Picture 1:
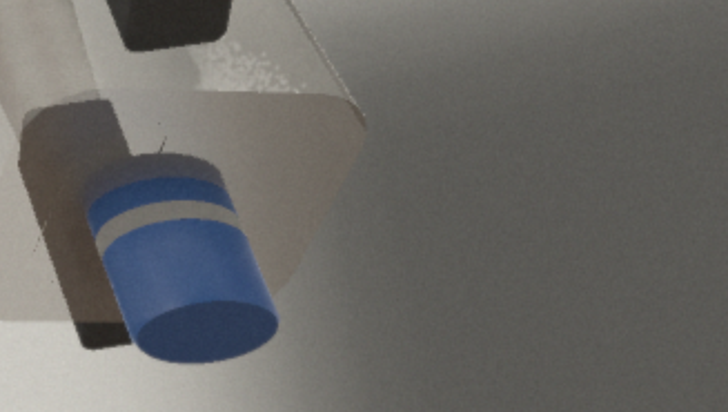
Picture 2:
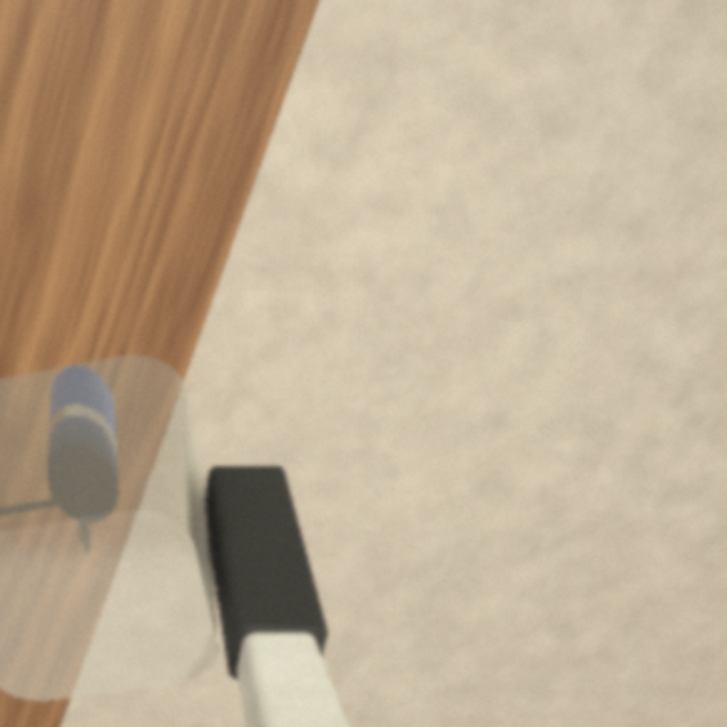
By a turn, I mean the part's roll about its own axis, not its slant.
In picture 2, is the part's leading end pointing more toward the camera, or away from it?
Away

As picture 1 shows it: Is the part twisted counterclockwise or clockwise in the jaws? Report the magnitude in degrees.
13 degrees clockwise

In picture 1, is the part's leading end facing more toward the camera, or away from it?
Toward

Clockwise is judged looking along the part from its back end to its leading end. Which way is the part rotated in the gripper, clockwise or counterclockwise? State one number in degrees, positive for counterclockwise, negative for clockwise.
13

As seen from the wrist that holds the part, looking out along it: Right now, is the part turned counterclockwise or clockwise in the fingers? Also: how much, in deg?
13 degrees counterclockwise
